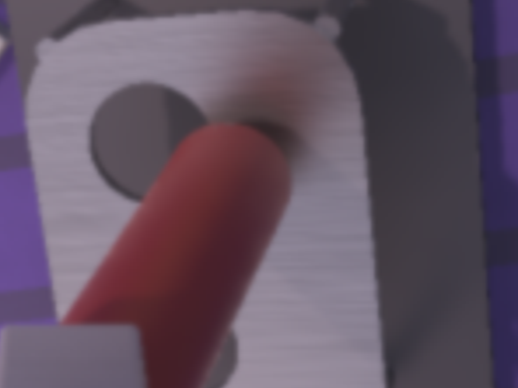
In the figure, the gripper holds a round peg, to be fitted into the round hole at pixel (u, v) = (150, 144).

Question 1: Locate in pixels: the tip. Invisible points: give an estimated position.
(232, 177)
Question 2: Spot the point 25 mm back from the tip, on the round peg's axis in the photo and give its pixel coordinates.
(199, 236)
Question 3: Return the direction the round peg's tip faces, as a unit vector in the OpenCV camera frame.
[0.30, -0.42, 0.86]
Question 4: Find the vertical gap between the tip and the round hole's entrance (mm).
7.7
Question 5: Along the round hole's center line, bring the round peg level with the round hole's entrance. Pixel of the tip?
(239, 164)
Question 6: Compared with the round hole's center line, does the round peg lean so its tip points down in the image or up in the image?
up
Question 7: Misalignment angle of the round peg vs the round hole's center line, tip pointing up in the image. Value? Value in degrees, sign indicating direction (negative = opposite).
5
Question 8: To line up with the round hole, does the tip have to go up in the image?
yes
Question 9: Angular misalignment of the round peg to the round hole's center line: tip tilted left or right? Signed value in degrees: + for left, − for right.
-3
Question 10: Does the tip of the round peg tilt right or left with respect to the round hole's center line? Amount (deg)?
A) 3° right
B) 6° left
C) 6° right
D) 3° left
A
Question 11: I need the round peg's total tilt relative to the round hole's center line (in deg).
6
